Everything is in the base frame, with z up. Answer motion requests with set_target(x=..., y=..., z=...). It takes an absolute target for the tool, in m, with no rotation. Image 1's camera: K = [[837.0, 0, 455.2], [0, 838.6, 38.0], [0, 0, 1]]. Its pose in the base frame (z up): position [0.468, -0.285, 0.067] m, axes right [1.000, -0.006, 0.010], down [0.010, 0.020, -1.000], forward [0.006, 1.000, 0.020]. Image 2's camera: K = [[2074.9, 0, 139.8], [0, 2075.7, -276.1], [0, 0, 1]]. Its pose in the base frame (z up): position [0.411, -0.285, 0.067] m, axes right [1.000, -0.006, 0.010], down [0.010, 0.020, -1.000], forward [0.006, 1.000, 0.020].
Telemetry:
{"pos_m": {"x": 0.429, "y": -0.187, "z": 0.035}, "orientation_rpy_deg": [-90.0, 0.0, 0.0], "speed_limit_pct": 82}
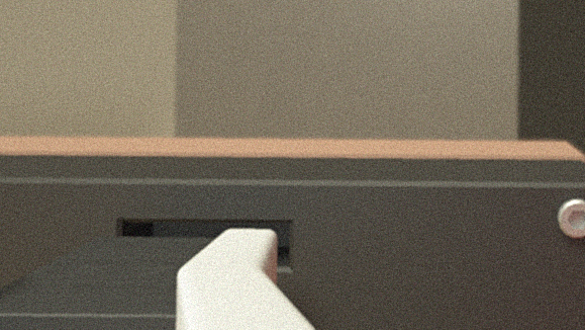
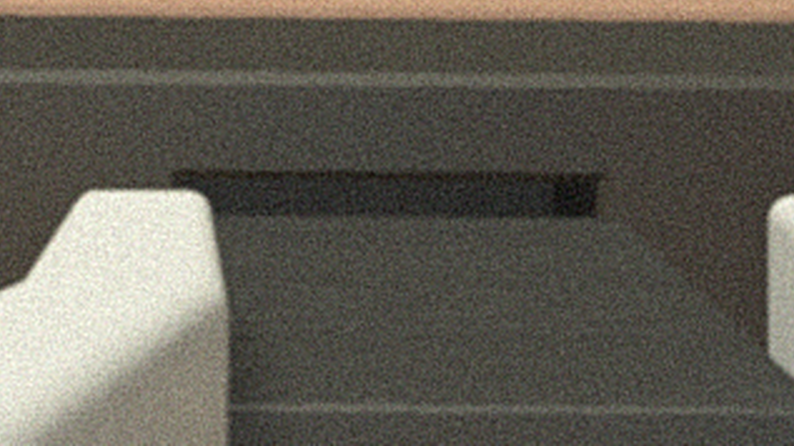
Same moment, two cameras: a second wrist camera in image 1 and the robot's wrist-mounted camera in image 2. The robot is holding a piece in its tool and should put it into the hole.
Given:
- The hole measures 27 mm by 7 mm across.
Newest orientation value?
[-90.0, 0.0, 0.0]
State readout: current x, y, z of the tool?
{"x": 0.429, "y": -0.187, "z": 0.035}
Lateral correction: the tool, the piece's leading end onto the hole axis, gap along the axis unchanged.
set_target(x=0.429, y=-0.187, z=0.035)
